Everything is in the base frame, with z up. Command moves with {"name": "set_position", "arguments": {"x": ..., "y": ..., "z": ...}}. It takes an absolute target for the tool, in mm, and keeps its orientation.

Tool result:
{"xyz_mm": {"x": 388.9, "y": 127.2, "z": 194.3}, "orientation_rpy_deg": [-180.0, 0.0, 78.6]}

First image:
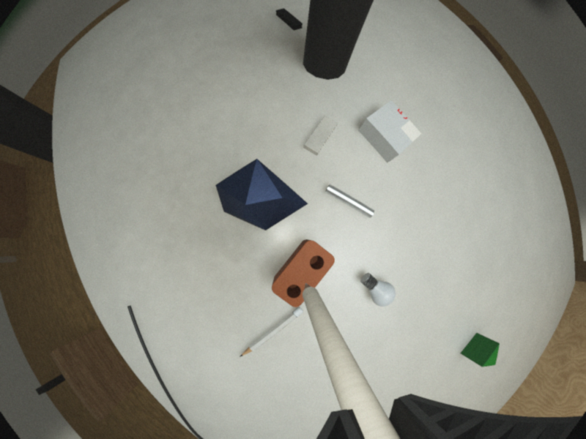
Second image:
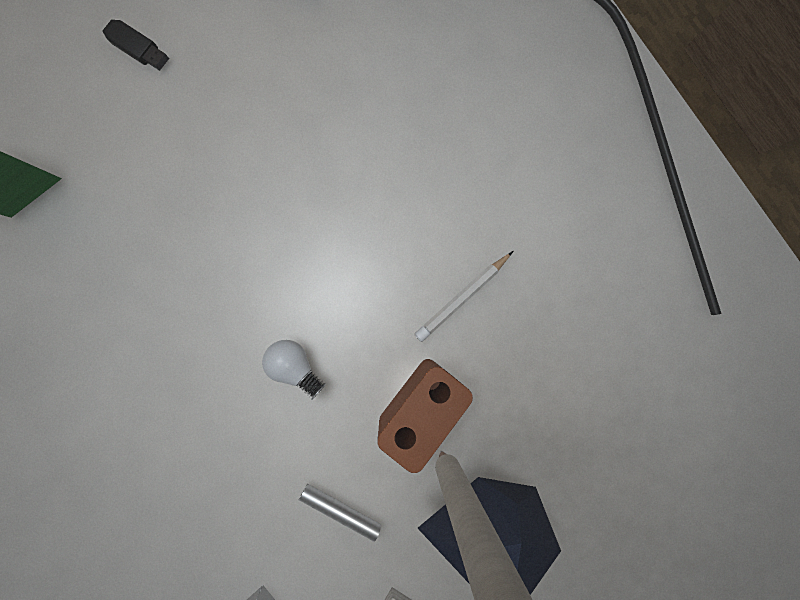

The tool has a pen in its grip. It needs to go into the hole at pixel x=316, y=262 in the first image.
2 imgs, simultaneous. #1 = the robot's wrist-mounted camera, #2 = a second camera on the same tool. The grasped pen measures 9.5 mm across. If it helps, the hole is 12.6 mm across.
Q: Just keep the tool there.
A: {"name": "set_position", "arguments": {"x": 388.9, "y": 127.2, "z": 194.3}}
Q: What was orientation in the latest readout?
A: [-180.0, 0.0, 78.6]
